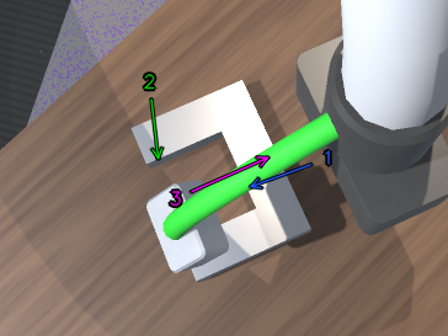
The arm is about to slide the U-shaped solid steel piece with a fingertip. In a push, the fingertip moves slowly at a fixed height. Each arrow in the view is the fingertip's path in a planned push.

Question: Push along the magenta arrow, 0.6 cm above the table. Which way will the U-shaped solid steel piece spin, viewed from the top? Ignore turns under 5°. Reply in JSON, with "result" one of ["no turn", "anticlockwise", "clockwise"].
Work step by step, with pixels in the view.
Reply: The push goes from (191, 191) to (267, 157).
In the view, it goes mostly right.
The center of mass is at (230, 175).
The push's line passes through the center of mass.
Pushing right, through the center of mass, slides it with almost no turn.
Answer: {"result": "no turn"}
